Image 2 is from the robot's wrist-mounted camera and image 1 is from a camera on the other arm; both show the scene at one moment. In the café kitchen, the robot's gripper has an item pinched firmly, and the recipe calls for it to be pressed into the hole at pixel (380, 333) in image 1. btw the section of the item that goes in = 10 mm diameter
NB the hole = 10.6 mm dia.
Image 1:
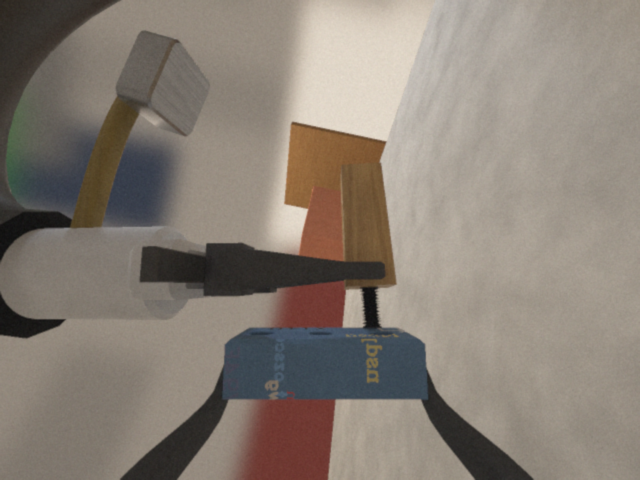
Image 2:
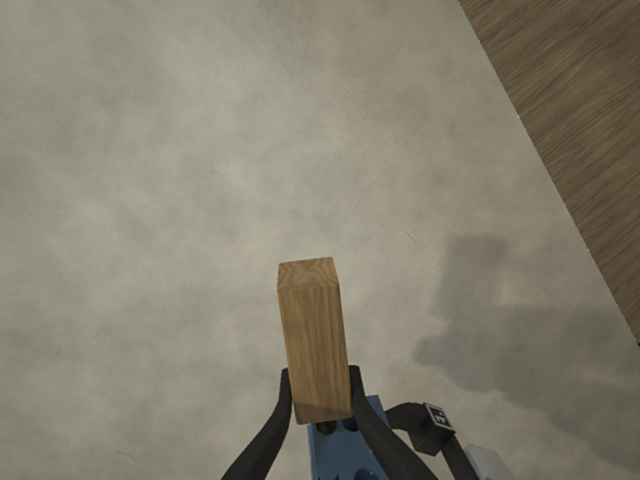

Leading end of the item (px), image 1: [372, 327]
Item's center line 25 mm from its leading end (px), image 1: [368, 277]
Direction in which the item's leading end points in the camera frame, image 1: [0.05, 0.97, -0.22]
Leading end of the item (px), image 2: [326, 425]
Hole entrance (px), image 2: [352, 420]
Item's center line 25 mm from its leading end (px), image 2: [321, 388]
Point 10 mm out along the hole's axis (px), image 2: [353, 405]
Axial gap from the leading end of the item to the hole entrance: 1 mm
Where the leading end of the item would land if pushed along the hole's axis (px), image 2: [326, 426]
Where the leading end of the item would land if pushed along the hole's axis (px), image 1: [372, 329]
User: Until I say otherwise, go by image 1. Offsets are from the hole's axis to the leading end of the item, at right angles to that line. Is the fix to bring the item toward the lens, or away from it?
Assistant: Toward the lens, 13 mm.
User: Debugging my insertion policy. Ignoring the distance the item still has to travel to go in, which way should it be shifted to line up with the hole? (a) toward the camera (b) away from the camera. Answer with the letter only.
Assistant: a
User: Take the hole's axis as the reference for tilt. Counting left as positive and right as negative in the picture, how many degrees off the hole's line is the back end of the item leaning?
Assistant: 3°
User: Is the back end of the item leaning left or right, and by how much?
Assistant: Left, 3°
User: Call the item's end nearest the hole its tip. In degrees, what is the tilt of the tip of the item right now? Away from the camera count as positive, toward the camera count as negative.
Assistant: -4°
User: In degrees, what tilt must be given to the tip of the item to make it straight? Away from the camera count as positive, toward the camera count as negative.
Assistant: +4°
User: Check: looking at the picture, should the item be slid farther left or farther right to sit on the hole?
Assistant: Farther right
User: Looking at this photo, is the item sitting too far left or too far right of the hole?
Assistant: It's sitting too far left.
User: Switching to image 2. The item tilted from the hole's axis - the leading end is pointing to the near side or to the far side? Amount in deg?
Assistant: 3° to the far side
